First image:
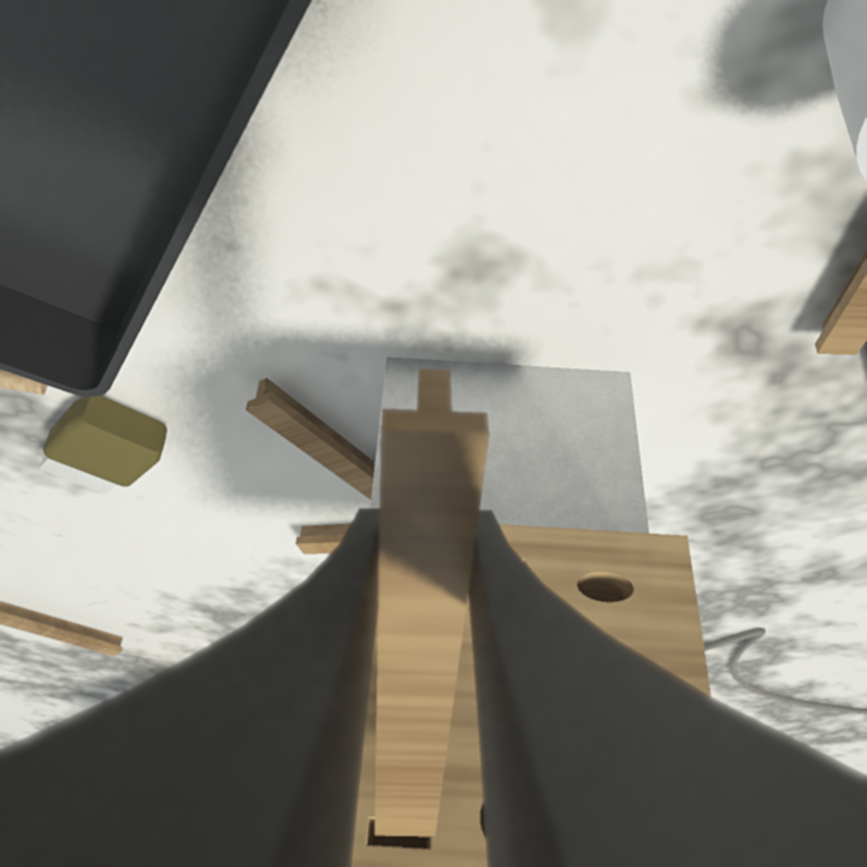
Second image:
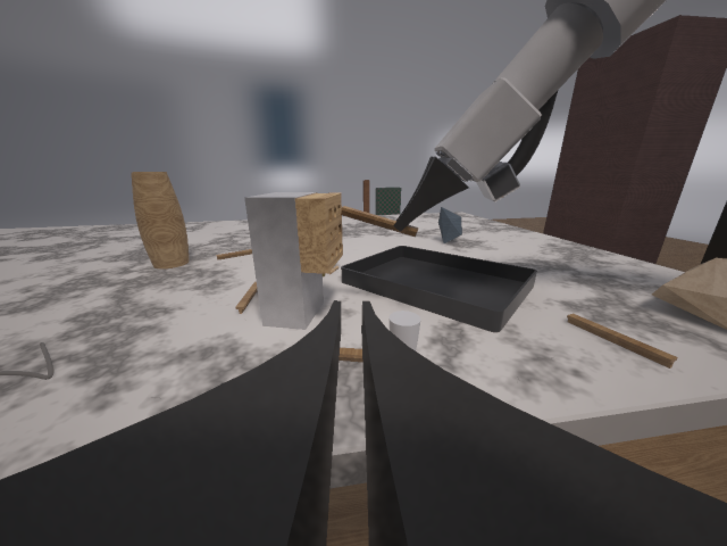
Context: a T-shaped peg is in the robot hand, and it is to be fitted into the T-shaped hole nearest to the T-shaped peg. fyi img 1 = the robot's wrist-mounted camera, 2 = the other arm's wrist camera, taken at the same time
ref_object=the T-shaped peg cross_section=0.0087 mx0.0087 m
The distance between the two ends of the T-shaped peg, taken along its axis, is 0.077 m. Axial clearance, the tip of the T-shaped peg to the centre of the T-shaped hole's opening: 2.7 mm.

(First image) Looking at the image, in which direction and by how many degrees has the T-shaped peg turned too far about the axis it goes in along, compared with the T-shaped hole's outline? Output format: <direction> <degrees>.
counterclockwise 2.4
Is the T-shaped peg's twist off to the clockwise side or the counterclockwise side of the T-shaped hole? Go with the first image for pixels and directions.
counterclockwise
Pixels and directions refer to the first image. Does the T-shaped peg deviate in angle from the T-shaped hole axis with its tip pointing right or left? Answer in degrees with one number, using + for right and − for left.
-1.2
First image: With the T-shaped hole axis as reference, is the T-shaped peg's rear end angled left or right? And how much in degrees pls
right, 1.2°
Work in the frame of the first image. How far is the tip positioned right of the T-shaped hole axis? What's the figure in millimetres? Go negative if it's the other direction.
+0.7
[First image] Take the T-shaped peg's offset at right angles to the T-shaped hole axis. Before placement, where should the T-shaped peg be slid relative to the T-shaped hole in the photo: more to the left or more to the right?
It should be slid more to the left.
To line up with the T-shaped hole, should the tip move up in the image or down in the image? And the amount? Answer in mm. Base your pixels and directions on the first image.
down, 0.5 mm
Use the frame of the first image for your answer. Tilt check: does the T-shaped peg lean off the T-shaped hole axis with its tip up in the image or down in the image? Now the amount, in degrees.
down, 15.3°
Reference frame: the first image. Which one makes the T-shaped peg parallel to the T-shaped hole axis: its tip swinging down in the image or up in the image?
up
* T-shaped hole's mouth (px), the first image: (400, 812)
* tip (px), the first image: (405, 805)
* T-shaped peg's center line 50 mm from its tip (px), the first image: (420, 595)
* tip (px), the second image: (341, 210)
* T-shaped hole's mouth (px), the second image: (339, 209)
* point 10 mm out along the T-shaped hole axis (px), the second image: (349, 210)
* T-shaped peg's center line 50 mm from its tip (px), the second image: (390, 224)
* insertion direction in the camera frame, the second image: [-0.98, -0.05, 0.18]
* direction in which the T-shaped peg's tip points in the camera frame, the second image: [-0.95, -0.30, 0.09]
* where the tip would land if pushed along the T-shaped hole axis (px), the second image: (339, 210)
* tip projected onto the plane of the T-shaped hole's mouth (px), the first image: (405, 808)
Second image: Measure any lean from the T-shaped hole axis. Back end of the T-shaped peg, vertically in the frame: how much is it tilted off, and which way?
15.3°, down
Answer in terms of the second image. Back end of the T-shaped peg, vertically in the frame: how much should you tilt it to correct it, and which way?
15.3°, up
